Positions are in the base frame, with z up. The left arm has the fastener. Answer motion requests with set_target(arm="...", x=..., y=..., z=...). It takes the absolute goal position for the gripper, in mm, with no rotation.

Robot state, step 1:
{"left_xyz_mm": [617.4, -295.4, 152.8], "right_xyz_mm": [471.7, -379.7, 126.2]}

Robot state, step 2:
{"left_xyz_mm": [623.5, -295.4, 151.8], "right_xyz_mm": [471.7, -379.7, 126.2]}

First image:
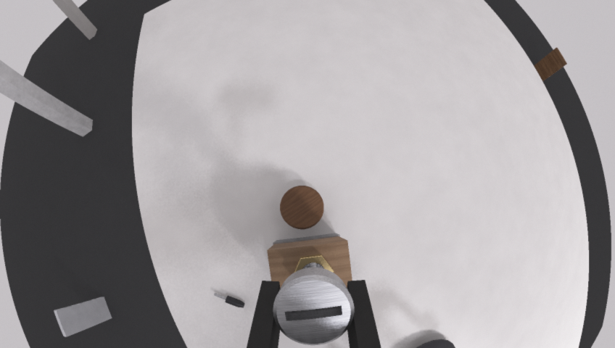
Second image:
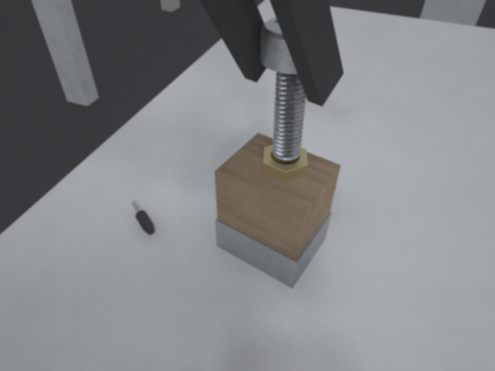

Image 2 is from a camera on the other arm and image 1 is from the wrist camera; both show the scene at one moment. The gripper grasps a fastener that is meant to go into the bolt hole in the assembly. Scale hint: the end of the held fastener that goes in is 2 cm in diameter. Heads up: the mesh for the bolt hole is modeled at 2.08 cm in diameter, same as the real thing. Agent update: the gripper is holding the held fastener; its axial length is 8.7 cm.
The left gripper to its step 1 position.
set_target(arm="left", x=617.4, y=-295.4, z=152.8)
